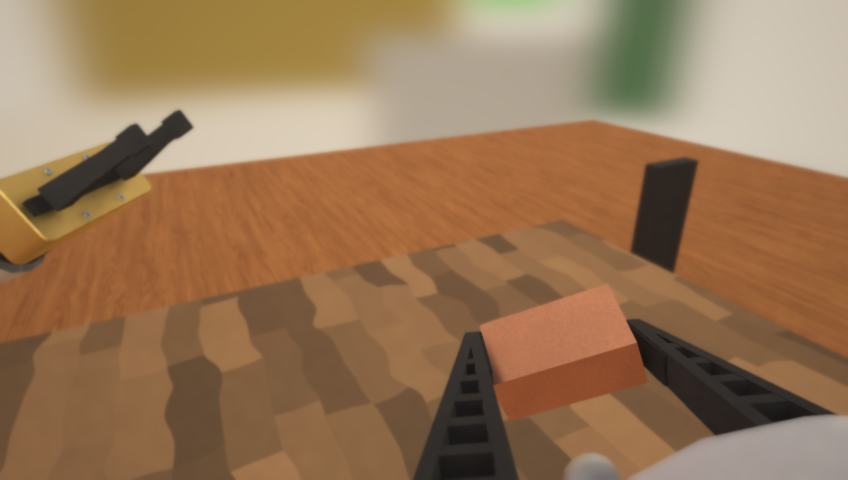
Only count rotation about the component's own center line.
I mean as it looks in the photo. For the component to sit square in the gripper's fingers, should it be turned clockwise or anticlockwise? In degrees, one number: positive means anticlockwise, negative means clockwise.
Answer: -19
